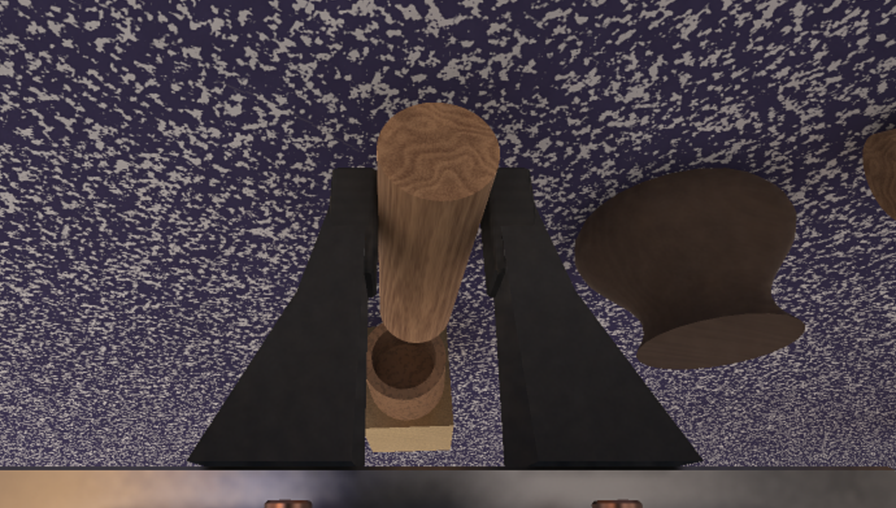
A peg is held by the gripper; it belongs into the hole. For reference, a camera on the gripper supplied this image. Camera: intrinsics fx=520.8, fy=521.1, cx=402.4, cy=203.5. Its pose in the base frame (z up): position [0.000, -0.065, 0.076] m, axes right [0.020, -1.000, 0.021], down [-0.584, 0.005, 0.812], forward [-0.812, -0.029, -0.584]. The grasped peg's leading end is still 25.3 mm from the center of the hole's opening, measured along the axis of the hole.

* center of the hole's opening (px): (403, 356)
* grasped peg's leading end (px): (415, 307)
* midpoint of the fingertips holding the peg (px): (429, 184)
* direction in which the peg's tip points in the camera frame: [-0.03, 0.52, 0.85]
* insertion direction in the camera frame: [0.04, 0.58, 0.81]
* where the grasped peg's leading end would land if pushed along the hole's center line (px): (417, 341)
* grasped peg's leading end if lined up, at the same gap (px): (399, 324)

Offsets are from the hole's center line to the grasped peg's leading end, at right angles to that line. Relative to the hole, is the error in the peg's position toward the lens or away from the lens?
Away from the lens

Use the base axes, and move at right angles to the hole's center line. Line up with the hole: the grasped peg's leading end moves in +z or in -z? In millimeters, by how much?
+z, 5 mm

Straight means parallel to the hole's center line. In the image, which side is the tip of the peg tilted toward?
Left

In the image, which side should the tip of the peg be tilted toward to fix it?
Right

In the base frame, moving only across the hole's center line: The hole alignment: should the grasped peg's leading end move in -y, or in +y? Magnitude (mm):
+y, 4 mm

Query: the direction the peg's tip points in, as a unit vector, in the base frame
[-1.00, 0.01, -0.07]

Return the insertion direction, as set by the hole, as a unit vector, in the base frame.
[-1.00, -0.06, 0.00]

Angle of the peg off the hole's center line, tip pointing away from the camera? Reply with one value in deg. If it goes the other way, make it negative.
+4

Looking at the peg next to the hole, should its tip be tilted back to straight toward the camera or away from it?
Its tip should be tilted back toward the camera.

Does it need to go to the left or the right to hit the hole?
left

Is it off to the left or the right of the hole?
right
